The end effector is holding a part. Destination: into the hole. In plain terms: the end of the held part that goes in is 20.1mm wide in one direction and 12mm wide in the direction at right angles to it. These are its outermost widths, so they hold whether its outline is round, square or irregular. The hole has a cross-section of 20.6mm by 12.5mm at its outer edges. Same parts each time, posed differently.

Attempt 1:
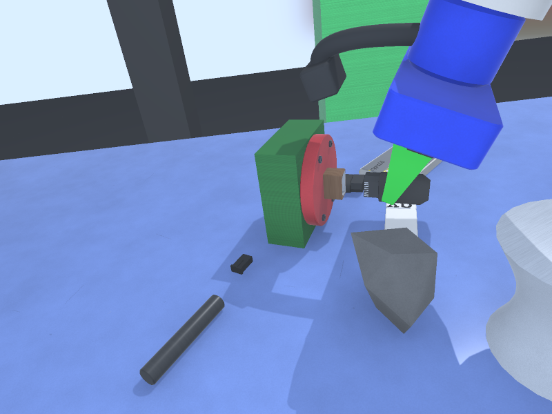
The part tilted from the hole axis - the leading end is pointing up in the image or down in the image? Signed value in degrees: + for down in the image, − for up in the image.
0
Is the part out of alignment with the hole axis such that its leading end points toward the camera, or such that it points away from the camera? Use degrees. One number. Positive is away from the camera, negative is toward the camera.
0
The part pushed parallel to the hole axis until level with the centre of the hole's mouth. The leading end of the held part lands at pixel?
[343, 184]

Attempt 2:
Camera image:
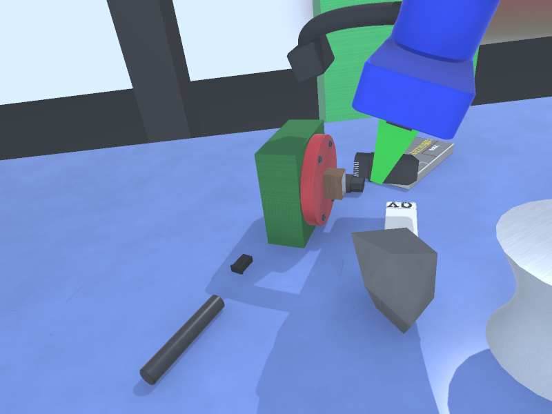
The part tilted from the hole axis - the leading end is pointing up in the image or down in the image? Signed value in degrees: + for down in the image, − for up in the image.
-1
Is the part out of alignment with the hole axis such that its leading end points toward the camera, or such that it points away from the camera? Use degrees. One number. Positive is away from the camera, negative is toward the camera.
-1
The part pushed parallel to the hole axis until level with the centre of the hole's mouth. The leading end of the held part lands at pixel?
[345, 165]
